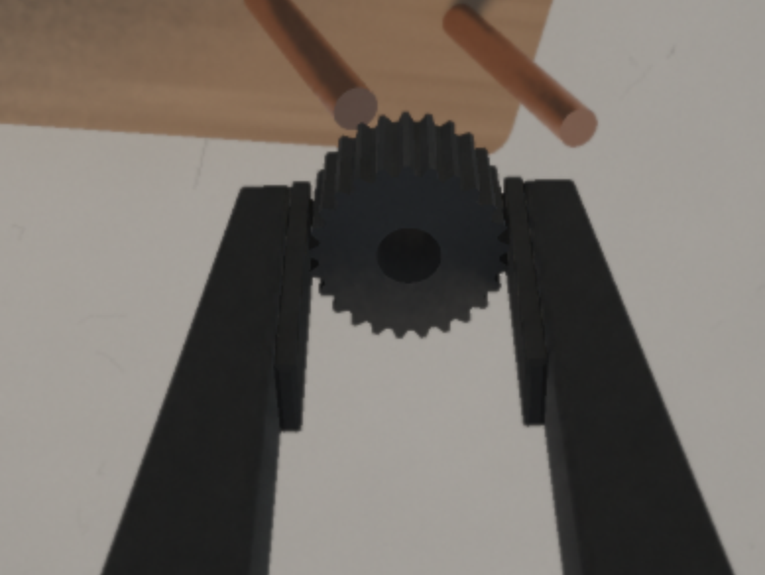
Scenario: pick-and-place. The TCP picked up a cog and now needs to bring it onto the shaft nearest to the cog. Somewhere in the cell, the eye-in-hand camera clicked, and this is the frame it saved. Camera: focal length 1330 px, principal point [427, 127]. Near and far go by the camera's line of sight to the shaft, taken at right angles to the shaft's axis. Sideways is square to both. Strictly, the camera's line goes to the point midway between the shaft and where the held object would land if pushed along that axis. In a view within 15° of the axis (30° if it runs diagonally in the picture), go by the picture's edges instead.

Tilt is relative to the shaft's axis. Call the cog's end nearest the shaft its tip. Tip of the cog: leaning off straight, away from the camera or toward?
Away
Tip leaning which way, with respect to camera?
Away from the camera.
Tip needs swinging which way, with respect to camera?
Toward the camera.
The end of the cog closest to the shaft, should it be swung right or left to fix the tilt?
It should be swung left.
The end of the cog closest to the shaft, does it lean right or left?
It leans right.
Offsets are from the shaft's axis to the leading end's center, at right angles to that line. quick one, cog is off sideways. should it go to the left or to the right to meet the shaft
to the right
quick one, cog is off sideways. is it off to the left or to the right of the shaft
to the left
